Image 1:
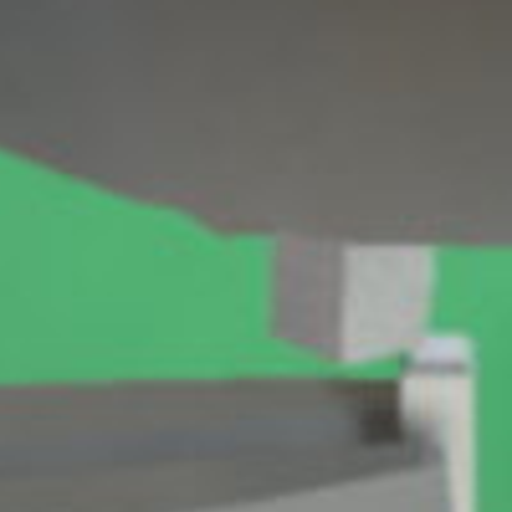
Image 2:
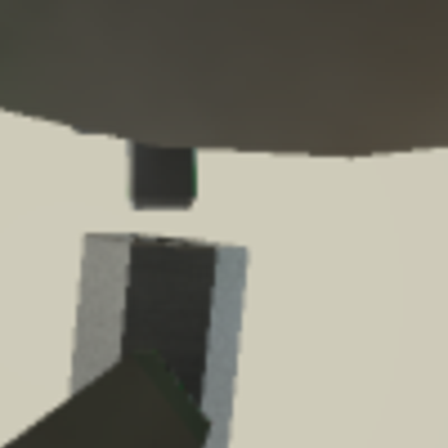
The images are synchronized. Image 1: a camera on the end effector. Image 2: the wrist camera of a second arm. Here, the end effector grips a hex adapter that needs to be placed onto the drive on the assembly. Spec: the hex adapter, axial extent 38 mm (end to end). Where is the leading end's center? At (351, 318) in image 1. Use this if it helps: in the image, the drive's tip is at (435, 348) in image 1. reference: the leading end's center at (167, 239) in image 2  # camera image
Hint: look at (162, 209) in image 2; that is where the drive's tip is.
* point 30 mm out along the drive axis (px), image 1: (431, 6)
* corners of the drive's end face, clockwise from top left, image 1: (405, 334), (466, 333), (467, 362), (404, 363)
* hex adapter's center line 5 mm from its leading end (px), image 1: (353, 269)
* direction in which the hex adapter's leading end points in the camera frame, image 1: [0.03, 0.79, 0.62]
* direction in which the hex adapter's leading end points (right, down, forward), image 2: [0.09, -0.99, -0.09]
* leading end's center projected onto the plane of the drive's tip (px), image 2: (166, 206)
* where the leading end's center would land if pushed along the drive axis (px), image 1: (352, 349)

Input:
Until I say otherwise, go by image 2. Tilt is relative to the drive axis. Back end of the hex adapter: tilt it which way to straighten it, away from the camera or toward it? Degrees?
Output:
Toward the camera, 4°

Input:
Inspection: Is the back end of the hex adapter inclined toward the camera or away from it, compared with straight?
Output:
The back end is inclined 4° away from the camera.

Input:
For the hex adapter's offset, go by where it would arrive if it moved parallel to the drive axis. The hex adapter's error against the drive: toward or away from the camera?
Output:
Toward

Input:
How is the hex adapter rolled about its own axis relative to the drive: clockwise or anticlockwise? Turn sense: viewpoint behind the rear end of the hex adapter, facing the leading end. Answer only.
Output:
clockwise

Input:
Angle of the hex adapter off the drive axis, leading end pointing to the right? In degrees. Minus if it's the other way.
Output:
7

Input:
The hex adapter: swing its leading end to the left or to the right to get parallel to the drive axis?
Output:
left
